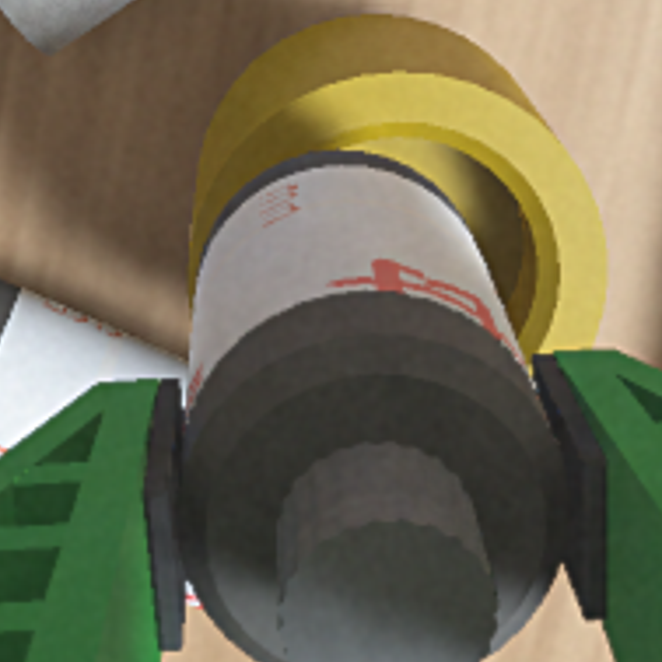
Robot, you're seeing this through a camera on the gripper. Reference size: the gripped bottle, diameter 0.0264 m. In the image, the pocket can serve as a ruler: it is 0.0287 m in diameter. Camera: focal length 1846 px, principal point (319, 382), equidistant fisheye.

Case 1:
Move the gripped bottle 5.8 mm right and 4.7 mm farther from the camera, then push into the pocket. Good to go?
Yes. It's already straight, so go ahead.

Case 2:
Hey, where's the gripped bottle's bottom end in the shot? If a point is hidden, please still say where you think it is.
(338, 281)

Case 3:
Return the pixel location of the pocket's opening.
(399, 280)

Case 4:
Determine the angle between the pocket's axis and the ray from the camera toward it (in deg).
18 degrees

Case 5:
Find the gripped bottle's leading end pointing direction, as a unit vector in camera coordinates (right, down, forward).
[-0.03, -0.35, 0.94]

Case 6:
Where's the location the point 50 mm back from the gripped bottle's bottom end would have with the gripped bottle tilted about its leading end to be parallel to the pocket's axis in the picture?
(373, 497)

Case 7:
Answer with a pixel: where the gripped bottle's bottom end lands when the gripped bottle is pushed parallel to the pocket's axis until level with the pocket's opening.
(333, 249)
